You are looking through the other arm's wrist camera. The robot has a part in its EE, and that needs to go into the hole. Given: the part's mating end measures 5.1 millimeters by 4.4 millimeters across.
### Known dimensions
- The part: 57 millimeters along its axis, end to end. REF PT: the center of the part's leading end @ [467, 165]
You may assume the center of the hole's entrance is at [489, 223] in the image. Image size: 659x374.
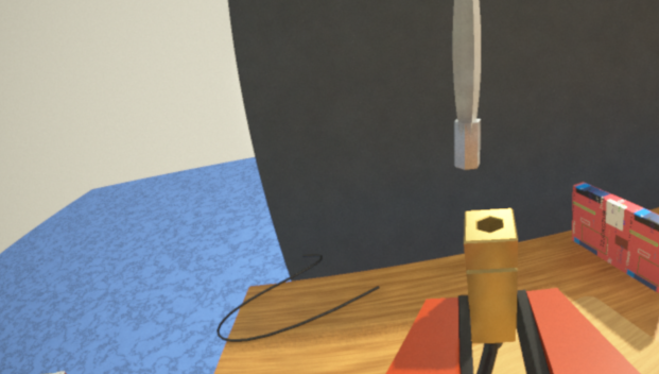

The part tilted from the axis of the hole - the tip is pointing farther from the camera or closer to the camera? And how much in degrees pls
Closer, 6 degrees

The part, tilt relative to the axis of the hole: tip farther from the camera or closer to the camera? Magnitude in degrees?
Closer, 6 degrees

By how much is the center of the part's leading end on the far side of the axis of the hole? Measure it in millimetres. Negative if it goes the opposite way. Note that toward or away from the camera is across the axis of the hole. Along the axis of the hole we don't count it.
+4.6

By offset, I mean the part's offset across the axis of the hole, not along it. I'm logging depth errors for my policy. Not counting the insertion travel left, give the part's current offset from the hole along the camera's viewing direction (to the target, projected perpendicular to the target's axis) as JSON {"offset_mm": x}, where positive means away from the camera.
{"offset_mm": 4.6}

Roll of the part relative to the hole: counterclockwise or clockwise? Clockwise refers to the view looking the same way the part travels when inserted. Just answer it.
Clockwise

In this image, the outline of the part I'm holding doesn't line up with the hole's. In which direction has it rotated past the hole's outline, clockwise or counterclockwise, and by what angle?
Clockwise, 10°.

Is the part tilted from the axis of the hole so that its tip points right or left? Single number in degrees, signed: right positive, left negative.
-4

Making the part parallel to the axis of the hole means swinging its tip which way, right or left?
Right

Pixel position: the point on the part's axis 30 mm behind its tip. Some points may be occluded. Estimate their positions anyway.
[467, 7]

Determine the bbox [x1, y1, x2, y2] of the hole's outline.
[476, 216, 503, 232]

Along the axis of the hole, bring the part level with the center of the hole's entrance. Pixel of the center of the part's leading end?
[471, 212]

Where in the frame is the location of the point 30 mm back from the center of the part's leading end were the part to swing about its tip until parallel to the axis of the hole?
[454, 8]

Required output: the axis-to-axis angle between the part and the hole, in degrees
7 degrees
